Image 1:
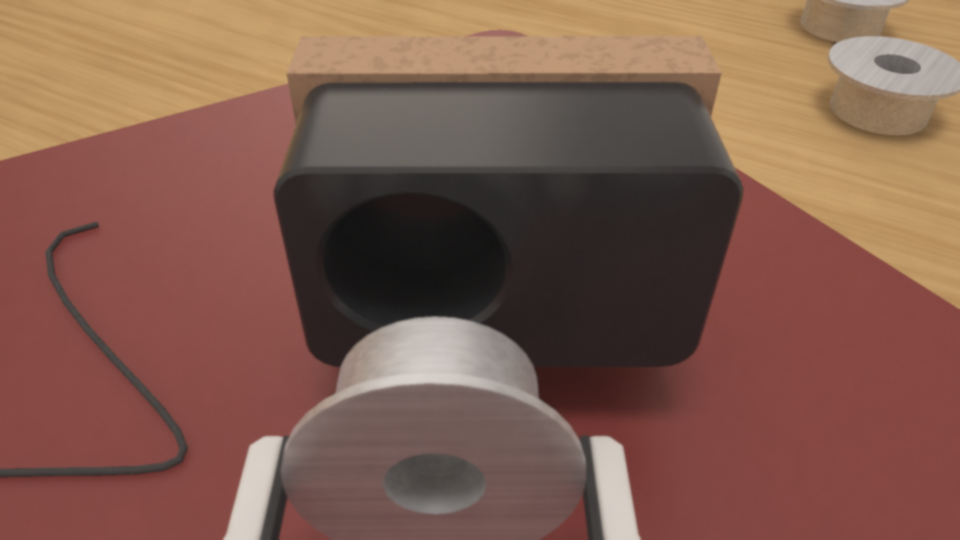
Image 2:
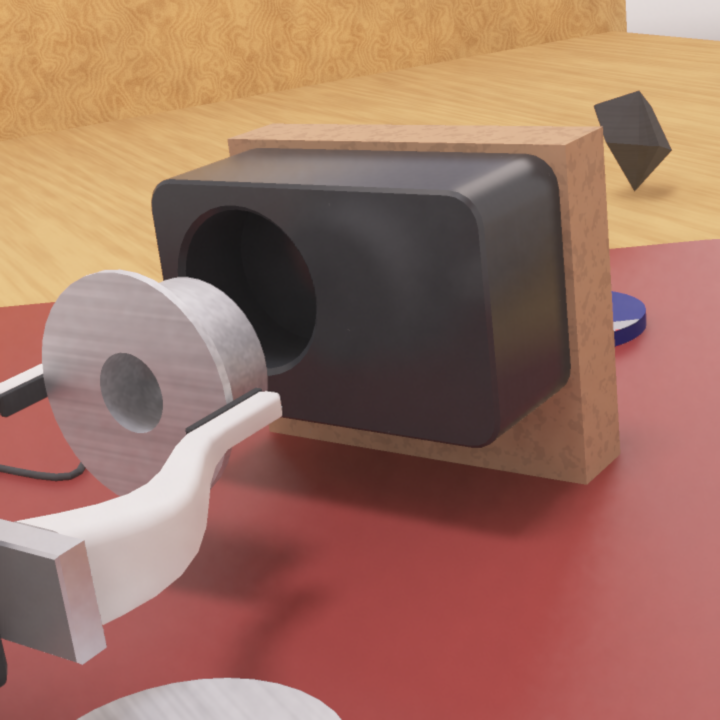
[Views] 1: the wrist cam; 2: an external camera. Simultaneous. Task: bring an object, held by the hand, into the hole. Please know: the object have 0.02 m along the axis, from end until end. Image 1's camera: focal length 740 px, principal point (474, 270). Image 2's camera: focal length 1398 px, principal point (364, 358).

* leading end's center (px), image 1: (438, 389)
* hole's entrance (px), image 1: (414, 272)
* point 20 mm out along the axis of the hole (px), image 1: (408, 345)
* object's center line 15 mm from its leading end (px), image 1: (435, 457)
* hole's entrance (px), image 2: (245, 292)
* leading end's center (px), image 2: (198, 362)
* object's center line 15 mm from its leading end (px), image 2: (149, 384)
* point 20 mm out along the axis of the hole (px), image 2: (186, 320)
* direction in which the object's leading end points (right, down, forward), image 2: [0.56, -0.30, 0.78]
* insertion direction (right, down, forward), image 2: [0.56, -0.33, 0.76]
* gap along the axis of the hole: 24.1 mm
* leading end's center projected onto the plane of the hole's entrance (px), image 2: (268, 325)
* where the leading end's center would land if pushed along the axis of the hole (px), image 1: (441, 298)
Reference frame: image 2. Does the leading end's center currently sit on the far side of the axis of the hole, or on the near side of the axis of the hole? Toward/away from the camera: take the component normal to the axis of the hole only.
near side
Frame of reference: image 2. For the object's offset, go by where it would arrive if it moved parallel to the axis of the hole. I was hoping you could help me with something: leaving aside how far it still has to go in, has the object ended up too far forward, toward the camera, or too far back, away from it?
forward
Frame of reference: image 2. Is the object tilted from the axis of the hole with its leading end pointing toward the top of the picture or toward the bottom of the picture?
down
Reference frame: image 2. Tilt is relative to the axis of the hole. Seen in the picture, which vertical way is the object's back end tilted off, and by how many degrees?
Up, 2°
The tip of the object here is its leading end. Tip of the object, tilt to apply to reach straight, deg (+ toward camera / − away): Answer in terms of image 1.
2°
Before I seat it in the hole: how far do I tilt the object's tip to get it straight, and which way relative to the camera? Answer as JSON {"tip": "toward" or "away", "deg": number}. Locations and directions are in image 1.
{"tip": "toward", "deg": 2}
